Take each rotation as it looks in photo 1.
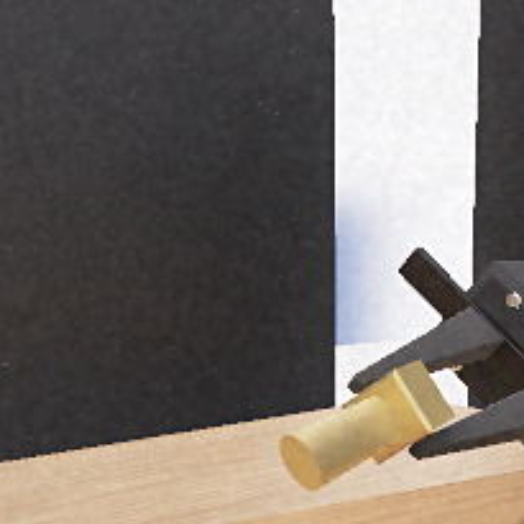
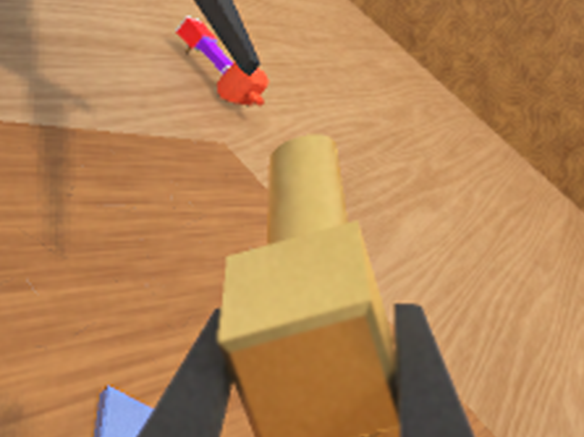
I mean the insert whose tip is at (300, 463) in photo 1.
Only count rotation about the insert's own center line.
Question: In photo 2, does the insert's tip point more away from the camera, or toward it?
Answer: away

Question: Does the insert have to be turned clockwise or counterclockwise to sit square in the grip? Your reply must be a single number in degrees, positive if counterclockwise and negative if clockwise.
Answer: 14.1
